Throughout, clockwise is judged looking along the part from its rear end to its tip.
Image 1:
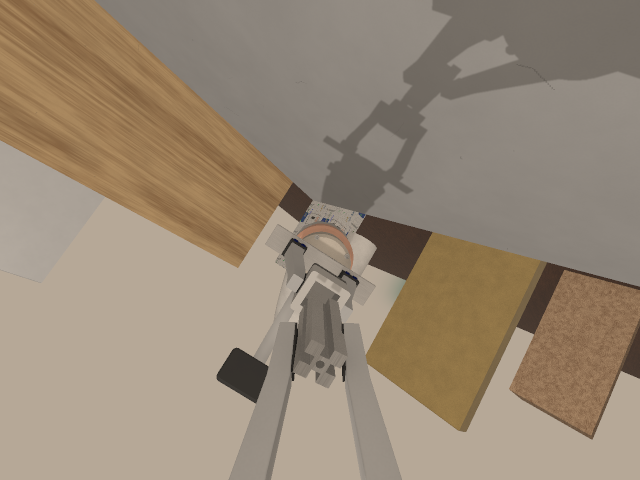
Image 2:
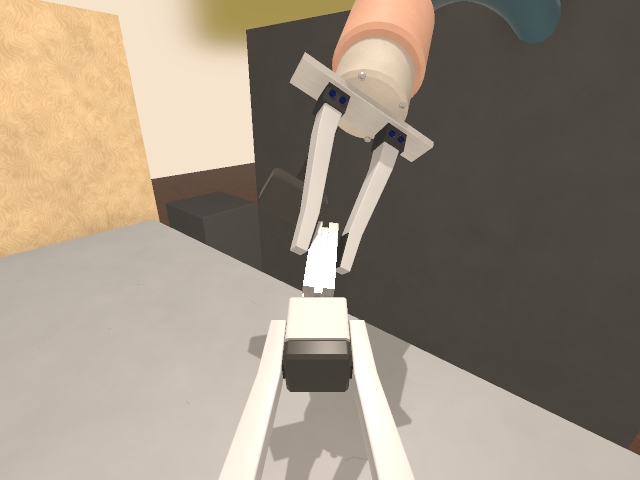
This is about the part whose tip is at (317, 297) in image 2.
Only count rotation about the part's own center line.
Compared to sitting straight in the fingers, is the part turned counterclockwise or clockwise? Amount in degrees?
Clockwise, 27°

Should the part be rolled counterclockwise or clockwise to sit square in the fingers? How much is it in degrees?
Counterclockwise, 27°
